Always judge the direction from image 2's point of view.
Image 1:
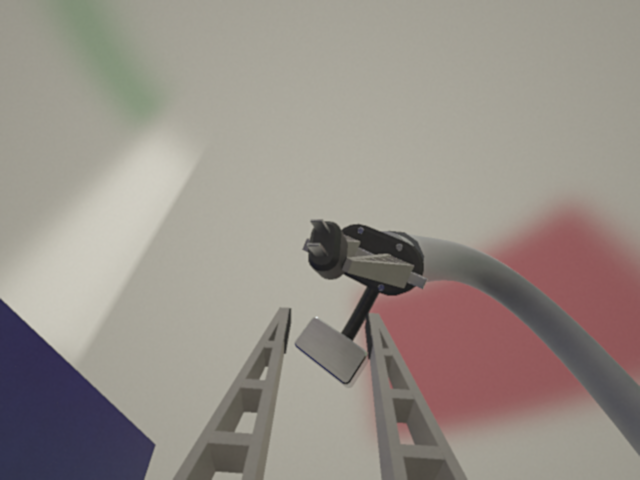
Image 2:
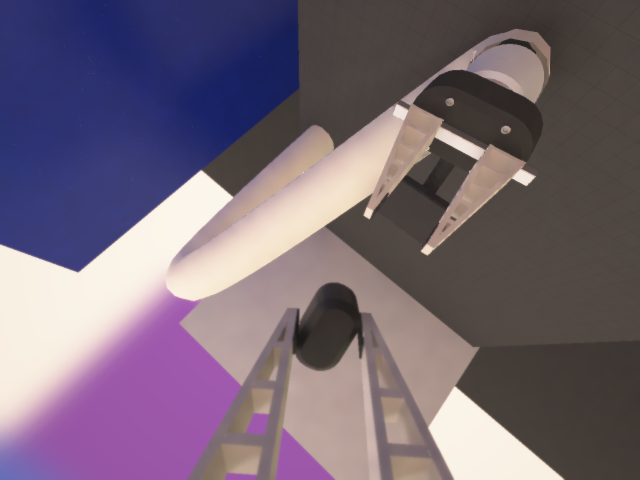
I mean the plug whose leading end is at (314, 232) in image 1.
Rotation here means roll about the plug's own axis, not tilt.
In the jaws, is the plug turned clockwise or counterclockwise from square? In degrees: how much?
25° clockwise
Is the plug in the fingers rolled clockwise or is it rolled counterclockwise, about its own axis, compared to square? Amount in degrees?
25° clockwise
